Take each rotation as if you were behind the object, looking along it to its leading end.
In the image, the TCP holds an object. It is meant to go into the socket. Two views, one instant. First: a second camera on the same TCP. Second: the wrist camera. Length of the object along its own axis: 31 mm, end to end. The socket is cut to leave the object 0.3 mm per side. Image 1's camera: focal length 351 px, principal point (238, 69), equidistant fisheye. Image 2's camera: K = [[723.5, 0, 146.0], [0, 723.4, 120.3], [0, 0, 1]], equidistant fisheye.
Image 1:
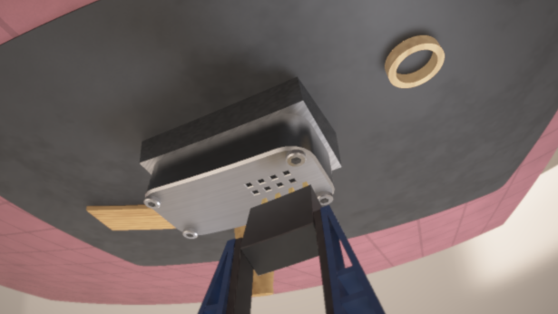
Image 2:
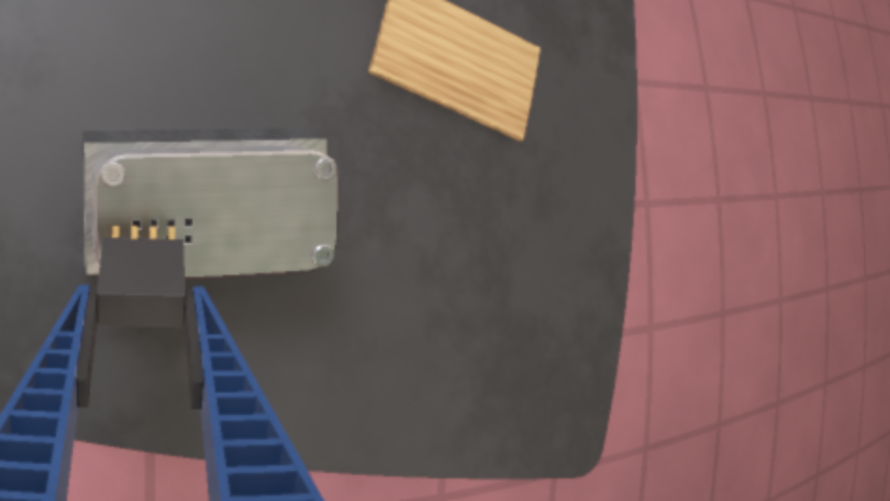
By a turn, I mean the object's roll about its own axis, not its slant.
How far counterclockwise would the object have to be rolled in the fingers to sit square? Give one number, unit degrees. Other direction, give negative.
-0.1
